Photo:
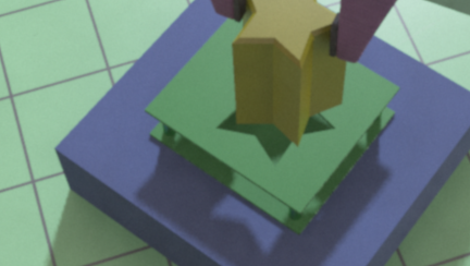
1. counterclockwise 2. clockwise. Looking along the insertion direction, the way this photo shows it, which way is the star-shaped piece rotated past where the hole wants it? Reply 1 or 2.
1

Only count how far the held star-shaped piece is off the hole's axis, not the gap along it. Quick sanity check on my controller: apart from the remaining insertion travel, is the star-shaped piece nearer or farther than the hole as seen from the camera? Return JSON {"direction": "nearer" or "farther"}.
{"direction": "nearer"}

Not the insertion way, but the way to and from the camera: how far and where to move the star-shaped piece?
16.7 mm farther from the camera

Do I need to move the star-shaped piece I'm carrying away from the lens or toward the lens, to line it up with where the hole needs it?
I need to move it away from the lens.

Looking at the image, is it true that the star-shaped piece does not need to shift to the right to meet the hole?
Yes
